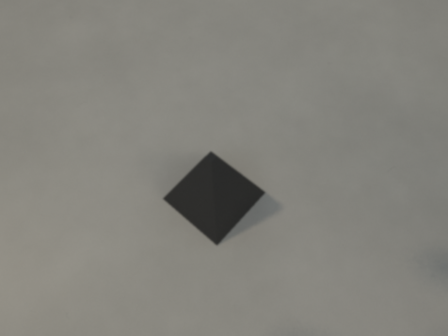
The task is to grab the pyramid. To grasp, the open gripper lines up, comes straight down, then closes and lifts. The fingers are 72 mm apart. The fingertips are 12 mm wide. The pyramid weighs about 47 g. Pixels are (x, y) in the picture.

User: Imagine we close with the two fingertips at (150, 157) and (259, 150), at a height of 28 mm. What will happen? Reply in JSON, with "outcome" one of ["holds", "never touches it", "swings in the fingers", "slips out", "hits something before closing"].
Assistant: {"outcome": "slips out"}
